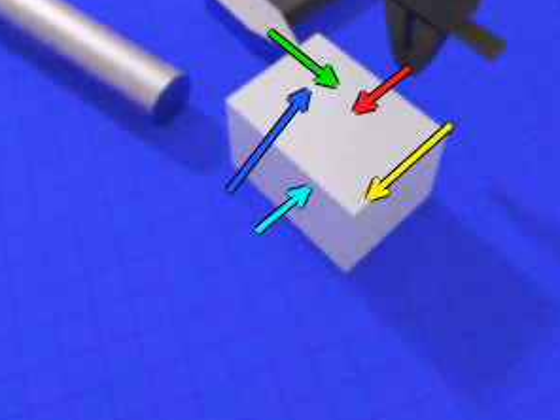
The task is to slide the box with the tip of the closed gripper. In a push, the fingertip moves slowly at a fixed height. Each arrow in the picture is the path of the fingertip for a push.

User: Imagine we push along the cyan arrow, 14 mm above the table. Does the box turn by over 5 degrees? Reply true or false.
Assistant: false
